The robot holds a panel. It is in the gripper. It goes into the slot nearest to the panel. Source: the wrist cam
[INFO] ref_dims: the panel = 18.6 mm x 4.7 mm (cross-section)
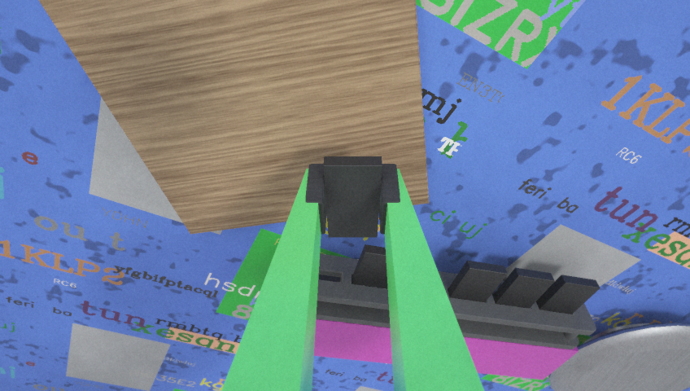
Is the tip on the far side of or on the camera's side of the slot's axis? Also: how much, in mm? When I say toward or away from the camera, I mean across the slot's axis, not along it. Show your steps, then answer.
Tip at [352, 232], slot at [321, 274]
Gap along the axis ≈ 38.7 mm
Pushed straight in, it lands at [332, 290]
Its miss has a component of 11.7 px towards the camera
Scale that way ≈ 1.82 px/mm
Offset = 11.7 / 1.82 = 6.4 mm
Answer: 6.4 mm to the camera's side
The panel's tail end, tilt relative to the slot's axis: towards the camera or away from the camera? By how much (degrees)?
7 degrees towards
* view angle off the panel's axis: 38 degrees
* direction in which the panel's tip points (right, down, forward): [0.00, 0.70, 0.71]
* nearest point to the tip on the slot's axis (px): [339, 216]
